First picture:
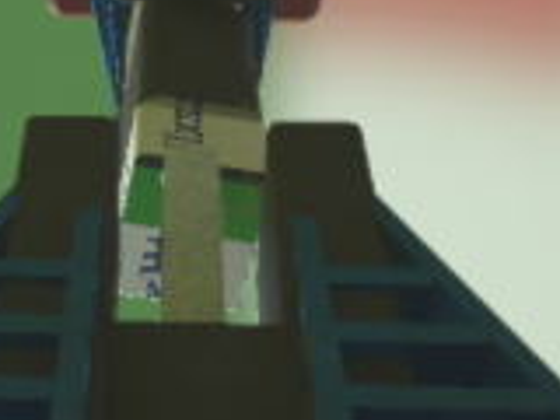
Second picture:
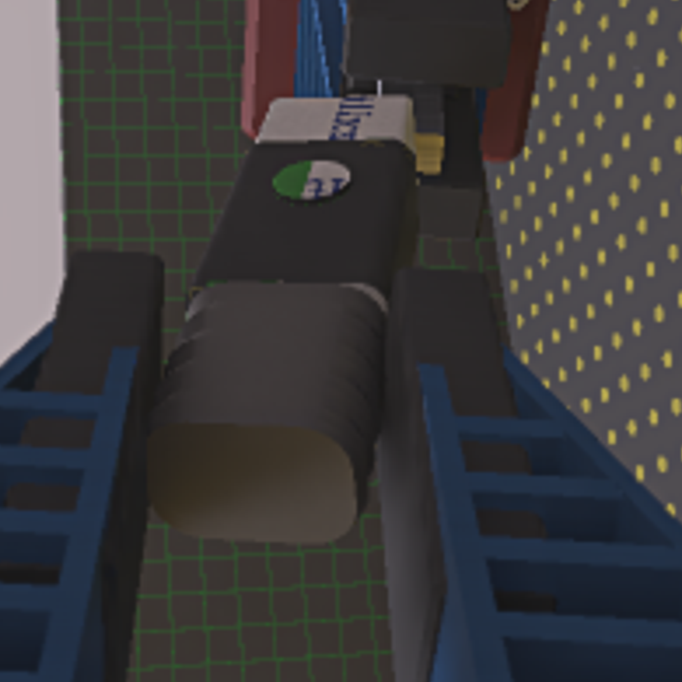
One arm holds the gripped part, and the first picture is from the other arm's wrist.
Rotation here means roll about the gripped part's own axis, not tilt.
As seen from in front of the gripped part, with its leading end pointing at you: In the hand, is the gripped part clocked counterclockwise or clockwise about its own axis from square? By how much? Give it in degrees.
Clockwise, 10°
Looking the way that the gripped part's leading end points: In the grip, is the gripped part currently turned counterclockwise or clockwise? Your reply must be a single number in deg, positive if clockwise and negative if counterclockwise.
-10
